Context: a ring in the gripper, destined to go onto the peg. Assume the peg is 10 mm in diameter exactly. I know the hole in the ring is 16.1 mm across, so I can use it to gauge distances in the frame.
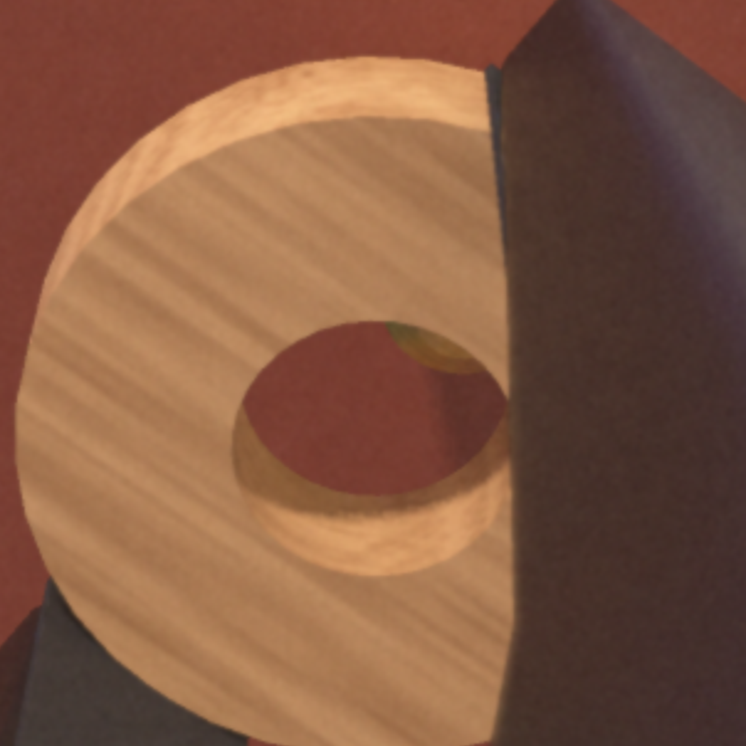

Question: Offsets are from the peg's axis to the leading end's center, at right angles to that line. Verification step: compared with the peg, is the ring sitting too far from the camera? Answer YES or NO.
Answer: YES
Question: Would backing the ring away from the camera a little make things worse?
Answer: Yes
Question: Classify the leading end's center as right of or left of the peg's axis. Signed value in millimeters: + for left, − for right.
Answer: 5
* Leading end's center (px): (374,375)
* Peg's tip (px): (465,313)
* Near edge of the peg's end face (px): (463,267)
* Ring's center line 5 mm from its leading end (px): (374,415)
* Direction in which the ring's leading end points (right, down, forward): [0.02, -0.36, 0.93]
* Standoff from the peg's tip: 2 mm
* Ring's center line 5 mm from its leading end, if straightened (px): (374,415)
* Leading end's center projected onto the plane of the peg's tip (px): (374,363)
